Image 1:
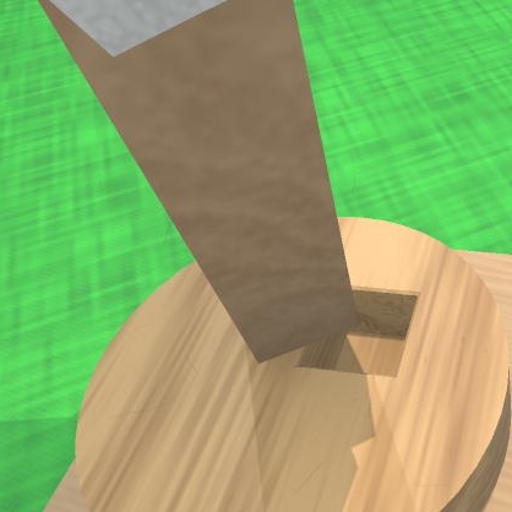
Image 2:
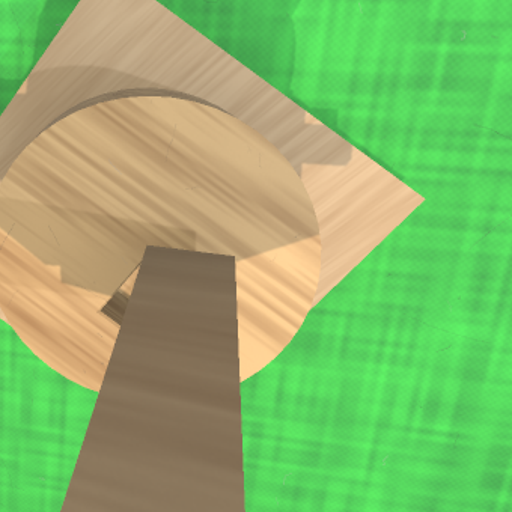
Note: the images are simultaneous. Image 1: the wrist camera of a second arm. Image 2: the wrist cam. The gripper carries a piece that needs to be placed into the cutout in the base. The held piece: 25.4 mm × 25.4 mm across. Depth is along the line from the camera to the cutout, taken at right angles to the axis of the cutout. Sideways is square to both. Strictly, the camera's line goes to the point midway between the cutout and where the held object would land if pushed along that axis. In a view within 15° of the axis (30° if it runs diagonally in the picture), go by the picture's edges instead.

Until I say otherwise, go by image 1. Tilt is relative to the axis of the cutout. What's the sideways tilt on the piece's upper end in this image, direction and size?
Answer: Right, 3.9°
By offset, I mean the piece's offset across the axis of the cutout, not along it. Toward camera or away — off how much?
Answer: 9 mm away from the camera.
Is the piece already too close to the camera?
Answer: No
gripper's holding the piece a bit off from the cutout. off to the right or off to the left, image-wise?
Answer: to the left
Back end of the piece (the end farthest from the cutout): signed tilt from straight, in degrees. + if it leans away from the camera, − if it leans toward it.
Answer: -10.7°
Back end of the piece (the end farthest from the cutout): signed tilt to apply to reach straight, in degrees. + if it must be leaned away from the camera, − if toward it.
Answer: 10.7°
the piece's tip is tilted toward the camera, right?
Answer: no
